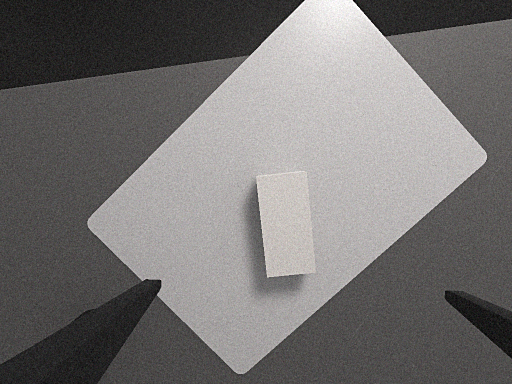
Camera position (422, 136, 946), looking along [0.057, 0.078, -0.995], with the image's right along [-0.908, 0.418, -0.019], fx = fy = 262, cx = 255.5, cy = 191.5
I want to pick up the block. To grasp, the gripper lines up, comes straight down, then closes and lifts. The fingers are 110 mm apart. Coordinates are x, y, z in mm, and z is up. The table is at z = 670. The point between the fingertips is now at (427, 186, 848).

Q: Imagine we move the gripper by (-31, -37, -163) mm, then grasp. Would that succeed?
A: No
